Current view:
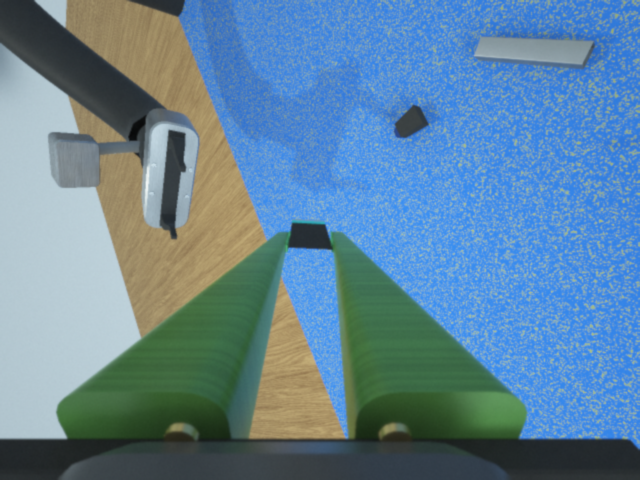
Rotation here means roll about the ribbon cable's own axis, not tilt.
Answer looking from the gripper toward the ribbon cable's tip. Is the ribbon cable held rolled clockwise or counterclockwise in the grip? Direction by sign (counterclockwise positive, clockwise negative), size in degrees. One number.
-4
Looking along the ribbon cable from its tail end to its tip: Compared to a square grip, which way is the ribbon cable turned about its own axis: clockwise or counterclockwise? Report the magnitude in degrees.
4° clockwise
